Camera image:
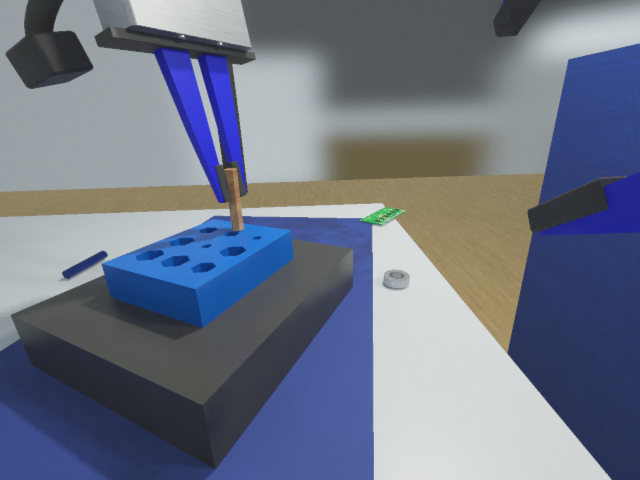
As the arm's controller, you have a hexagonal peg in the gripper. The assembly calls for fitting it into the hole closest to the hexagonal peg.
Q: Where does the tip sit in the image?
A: (237, 229)

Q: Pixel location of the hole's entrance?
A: (231, 233)

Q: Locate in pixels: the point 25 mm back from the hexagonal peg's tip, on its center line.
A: (234, 200)

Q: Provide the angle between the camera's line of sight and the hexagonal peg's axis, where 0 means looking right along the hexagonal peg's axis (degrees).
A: 72 degrees

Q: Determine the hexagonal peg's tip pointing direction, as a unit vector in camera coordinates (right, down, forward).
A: [0.03, 0.94, 0.34]

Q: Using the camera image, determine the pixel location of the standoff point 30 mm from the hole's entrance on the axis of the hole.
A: (226, 198)

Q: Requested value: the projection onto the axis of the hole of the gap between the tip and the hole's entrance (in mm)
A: 1.3 mm

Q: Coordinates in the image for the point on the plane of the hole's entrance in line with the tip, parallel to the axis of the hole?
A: (238, 230)

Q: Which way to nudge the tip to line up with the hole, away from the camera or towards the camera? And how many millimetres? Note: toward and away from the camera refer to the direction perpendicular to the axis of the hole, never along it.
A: Unclear from this view: somewhere between 12.0 mm towards and 0.0 mm. I'd look again from closer, or from another side.

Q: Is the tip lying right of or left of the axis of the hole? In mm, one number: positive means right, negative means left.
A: 5.5

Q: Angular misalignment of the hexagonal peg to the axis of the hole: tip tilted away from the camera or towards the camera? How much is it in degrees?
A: 0 degrees

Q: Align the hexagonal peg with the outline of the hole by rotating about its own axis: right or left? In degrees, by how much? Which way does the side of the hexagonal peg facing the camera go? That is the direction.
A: Can't tell exactly from this view: probably between 28 degrees left and 10 degrees right. A closer look or another angle would help.
